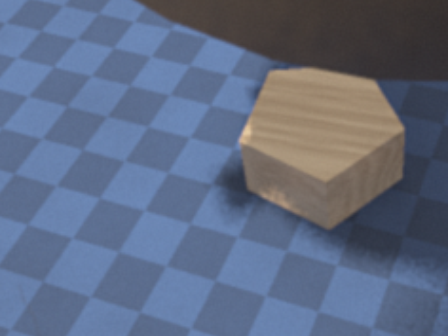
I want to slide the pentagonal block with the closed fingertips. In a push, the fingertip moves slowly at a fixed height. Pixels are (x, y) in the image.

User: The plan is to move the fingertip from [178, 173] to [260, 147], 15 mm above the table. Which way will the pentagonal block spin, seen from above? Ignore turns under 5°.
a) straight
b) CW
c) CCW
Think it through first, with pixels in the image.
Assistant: In the image, it goes mostly right.
The center of mass is at [322, 140]. Projected to the push's height, it's at [321, 126].
The push's line passes through the center of mass.
Pushing right, through the center of mass, slides it with almost no turn.
Answer: a
